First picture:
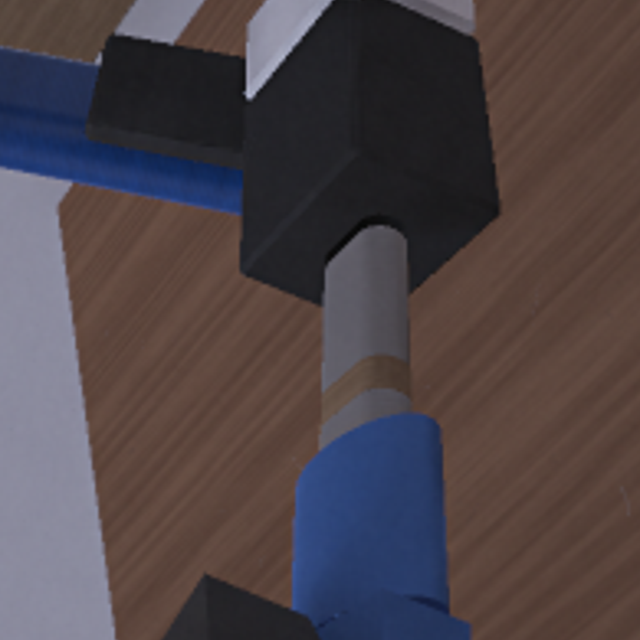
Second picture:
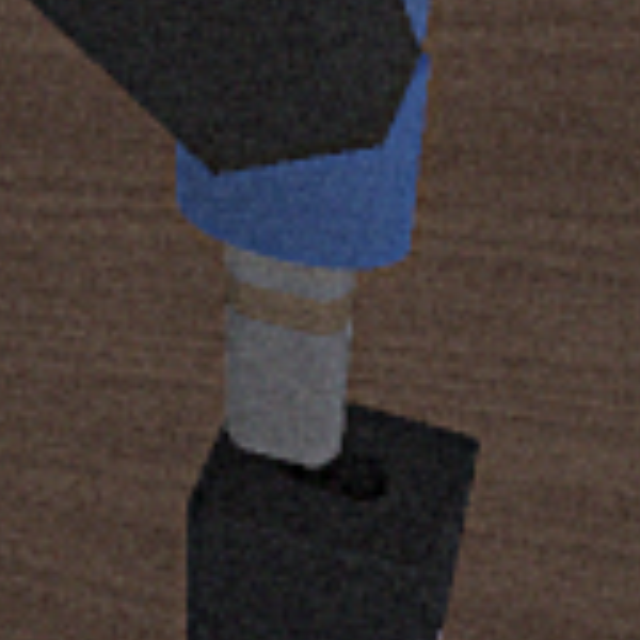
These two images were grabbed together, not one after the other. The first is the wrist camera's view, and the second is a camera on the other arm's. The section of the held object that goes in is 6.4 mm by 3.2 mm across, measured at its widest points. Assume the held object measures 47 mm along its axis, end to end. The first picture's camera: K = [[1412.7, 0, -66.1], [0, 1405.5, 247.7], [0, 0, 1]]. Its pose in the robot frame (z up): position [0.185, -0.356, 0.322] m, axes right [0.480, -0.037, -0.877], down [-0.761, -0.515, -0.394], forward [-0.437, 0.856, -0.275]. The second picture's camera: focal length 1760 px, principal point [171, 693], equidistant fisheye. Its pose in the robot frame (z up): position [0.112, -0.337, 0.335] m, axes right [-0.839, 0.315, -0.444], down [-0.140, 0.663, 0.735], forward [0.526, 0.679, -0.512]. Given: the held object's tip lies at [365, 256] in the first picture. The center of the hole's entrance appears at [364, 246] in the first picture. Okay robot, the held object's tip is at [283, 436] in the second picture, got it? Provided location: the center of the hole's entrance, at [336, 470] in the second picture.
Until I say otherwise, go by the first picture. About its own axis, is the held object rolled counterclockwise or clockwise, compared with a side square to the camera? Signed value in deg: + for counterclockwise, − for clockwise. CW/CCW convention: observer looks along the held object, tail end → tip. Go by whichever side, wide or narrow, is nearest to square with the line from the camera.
-34
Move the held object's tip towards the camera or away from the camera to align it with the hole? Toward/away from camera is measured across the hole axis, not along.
away
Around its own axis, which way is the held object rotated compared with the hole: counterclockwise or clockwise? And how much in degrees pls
0°
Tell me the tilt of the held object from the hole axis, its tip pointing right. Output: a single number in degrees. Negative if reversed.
2
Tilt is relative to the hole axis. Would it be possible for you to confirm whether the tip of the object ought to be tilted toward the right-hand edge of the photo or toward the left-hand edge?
It ought to be tilted toward the left-hand edge.
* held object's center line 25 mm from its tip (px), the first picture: [365, 604]
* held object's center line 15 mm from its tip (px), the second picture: [292, 239]
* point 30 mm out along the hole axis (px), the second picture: [375, 34]
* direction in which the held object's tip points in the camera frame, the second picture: [0.02, 0.52, 0.86]
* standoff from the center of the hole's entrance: 3.9 mm
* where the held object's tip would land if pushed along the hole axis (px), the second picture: [281, 482]
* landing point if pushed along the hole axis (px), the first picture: [363, 212]
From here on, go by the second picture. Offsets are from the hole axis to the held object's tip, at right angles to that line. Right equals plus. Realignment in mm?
3.0 mm
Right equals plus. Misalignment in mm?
-3.0 mm
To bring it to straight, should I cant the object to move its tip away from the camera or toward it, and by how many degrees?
Tip toward the camera, 2°
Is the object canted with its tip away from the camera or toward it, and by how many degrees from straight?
Tip away from the camera, 2°
